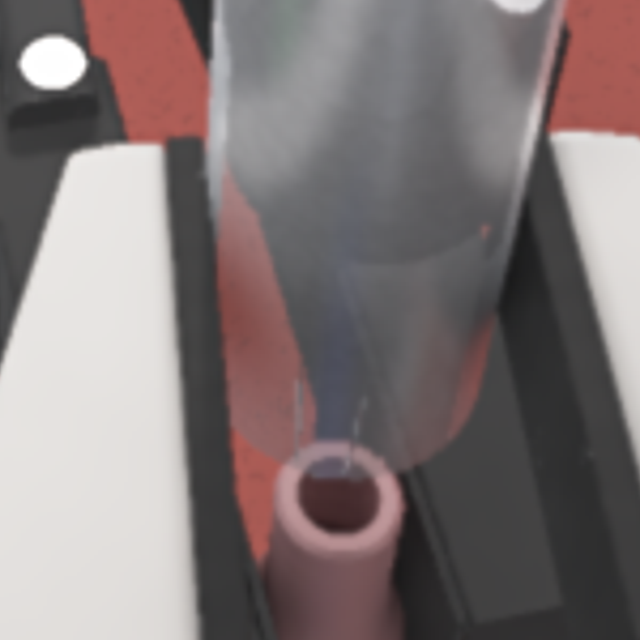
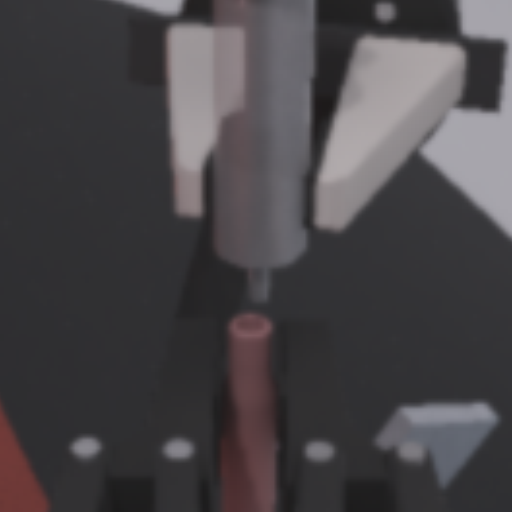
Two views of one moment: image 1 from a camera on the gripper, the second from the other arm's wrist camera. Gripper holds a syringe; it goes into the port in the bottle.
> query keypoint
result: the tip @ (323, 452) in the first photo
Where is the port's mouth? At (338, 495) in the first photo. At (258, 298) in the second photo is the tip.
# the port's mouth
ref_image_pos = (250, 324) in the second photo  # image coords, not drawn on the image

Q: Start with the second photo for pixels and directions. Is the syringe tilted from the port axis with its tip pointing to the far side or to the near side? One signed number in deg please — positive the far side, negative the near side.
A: 0
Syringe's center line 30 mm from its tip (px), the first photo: (366, 137)
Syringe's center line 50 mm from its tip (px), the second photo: (264, 42)
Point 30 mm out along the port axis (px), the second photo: (252, 183)
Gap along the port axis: 5.9 mm
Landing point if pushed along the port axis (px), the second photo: (258, 324)
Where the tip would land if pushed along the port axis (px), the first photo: (316, 502)
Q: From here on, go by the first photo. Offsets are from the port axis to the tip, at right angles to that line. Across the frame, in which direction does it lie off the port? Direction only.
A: left
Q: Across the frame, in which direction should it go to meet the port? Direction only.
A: right
